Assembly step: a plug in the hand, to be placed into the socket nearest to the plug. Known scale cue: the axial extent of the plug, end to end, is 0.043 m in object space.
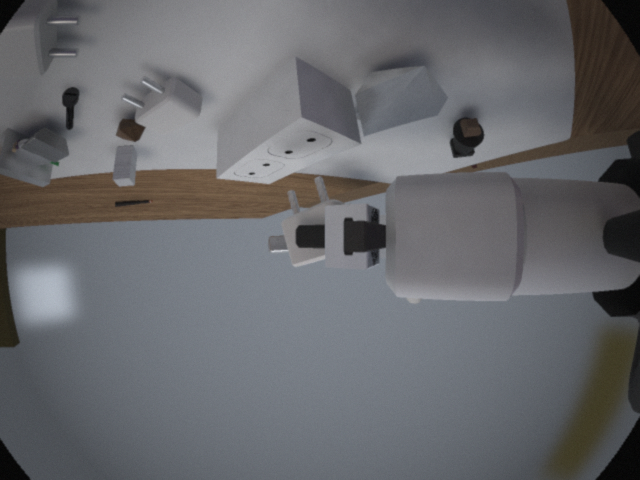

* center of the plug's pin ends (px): x=303, y=184
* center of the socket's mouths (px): x=299, y=146
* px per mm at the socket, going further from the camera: 0.7
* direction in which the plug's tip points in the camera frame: [-0.27, -0.96, 0.12]
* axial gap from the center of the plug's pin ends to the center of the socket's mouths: 21.9 mm
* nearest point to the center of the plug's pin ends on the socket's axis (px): x=302, y=182
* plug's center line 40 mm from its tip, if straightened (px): x=311, y=256
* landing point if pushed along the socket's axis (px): x=300, y=149

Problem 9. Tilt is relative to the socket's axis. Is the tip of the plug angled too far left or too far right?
Too far left

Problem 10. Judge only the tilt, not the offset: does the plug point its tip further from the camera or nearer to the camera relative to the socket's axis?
further

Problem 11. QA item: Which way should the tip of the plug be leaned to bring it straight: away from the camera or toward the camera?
The tip should be leaned 5° toward the camera.

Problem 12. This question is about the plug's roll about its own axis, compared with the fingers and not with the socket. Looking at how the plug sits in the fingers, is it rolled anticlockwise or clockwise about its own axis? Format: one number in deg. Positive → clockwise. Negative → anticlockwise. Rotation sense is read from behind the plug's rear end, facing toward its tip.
0

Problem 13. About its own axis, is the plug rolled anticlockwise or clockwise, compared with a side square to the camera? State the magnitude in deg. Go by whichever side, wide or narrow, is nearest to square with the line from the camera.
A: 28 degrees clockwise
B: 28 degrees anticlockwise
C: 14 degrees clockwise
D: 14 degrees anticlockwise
B

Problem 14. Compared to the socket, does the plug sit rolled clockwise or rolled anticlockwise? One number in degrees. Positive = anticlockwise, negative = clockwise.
-14

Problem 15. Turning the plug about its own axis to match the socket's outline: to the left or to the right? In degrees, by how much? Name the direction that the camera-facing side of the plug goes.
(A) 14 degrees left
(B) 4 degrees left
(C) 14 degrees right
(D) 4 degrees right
A

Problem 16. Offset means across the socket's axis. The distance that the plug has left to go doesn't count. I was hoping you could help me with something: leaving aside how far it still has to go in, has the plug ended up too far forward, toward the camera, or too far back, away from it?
back

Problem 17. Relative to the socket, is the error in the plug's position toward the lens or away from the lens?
Away from the lens
